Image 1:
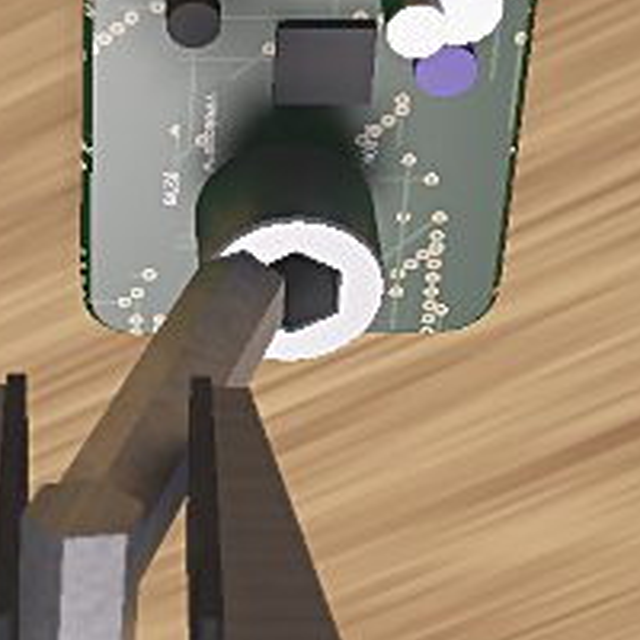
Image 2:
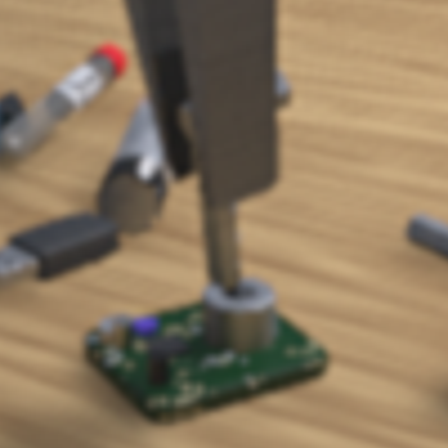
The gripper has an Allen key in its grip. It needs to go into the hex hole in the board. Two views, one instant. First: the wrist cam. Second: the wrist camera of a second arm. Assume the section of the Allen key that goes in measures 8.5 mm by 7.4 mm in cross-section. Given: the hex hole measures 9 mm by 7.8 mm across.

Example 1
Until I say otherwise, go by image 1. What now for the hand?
Tilt the Allen key's rear end 16 deg to the right and 17 deg further from the camera, pivoting on its tip. Shift the Allen key 4 mm to the right and 7 mm further from the camera. Then slide it straight in.
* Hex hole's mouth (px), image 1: [293, 292]
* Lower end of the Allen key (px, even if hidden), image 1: [242, 291]
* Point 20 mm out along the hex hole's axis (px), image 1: [312, 448]
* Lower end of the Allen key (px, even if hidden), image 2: [224, 276]
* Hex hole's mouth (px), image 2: [238, 291]
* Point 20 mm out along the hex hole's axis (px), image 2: [238, 209]
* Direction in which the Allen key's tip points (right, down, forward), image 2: [0.04, 0.56, 0.83]
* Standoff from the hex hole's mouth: 8 mm
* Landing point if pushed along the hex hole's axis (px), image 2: [225, 308]
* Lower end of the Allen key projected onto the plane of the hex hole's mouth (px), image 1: [236, 234]
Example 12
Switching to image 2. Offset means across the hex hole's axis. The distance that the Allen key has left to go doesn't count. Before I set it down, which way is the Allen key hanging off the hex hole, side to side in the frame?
Left
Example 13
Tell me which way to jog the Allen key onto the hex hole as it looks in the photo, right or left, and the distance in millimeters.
Right, 3 millimeters
